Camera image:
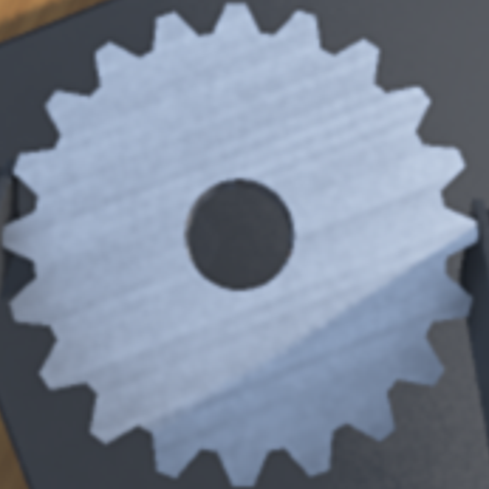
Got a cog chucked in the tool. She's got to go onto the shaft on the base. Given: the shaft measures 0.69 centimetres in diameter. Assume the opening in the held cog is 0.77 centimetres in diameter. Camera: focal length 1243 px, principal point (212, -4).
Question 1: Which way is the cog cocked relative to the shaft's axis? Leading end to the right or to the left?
right

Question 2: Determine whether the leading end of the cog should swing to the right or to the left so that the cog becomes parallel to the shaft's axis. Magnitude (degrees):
left, 4°

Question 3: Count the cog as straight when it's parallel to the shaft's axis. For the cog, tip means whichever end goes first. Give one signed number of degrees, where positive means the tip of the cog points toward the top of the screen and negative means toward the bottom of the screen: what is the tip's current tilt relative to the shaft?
-5

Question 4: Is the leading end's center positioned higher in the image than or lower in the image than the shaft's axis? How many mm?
higher, 1.6 mm
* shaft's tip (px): (185, 241)
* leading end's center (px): (239, 239)
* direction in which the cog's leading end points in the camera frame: [0.02, 0.24, 0.97]

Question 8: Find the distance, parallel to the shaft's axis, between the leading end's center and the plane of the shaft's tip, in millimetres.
Can't tell exactly when looking along the axis: about 26 to 40 mm. A look from the side would help.
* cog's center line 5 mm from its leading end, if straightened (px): (244, 242)
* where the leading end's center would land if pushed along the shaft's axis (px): (213, 225)
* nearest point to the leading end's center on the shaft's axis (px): (201, 261)
